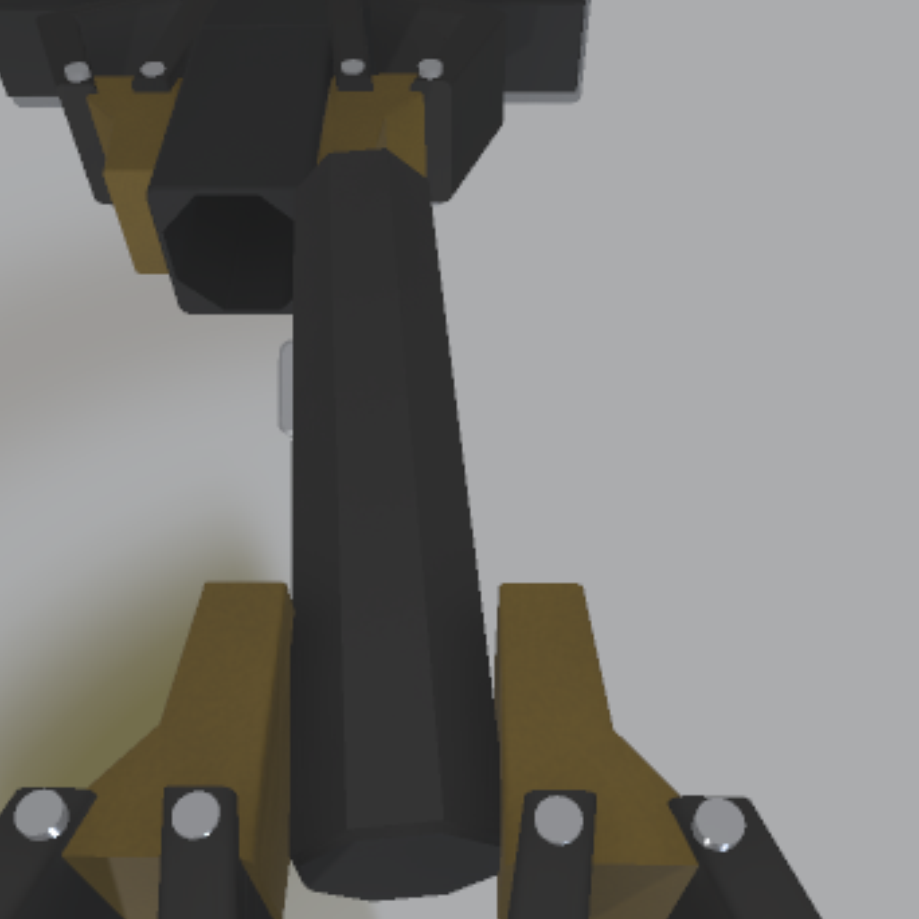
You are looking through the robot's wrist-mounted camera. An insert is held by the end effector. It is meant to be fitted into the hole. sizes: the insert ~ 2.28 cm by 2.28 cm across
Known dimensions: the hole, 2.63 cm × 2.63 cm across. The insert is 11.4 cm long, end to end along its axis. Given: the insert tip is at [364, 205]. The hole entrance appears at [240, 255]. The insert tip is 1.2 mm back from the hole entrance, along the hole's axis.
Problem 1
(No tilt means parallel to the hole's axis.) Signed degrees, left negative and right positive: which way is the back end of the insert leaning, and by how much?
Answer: +6°

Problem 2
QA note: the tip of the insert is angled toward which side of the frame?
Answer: Left

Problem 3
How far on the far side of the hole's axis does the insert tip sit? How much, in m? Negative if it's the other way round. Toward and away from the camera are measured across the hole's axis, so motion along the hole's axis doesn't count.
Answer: -0.0173

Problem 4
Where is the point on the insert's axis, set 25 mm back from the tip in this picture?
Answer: [369, 303]

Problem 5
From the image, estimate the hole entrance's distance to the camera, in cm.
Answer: 19.3 cm

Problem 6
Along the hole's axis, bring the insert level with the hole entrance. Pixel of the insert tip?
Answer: [364, 201]

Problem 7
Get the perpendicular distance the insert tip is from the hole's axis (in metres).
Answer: 0.0265
